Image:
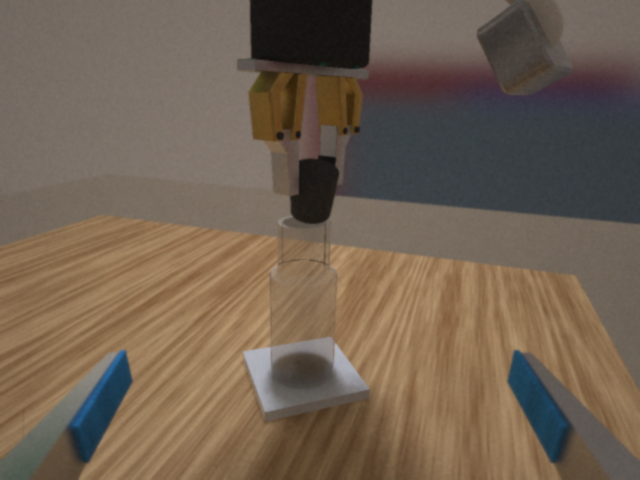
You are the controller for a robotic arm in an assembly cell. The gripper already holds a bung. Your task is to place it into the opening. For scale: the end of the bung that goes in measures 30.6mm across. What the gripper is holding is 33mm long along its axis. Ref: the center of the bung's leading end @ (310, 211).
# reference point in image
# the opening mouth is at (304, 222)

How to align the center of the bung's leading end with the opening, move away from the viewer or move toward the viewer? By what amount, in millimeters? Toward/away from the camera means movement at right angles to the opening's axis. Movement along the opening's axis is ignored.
Unclear from this view: somewhere between 1.0 mm toward and 10.0 mm away. I'd look again from closer, or from another side.

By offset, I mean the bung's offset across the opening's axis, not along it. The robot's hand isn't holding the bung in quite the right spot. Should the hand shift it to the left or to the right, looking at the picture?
It should shift it to the left.

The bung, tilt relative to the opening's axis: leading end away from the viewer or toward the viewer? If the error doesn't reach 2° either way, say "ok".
away

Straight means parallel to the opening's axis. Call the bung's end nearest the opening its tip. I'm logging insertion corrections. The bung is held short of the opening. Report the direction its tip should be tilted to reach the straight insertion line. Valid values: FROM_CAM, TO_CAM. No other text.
TO_CAM

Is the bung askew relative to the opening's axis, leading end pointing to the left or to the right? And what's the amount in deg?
left, 4°

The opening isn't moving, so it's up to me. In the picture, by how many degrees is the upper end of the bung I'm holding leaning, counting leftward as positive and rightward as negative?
-4°

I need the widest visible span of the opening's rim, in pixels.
44 px

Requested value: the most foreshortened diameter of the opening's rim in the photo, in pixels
12 px

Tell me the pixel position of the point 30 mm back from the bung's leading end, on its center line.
(314, 174)

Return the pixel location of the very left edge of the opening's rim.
(282, 221)

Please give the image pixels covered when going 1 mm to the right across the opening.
1.4

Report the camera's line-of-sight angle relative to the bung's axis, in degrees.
54°

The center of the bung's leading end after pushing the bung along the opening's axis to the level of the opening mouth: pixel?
(310, 223)
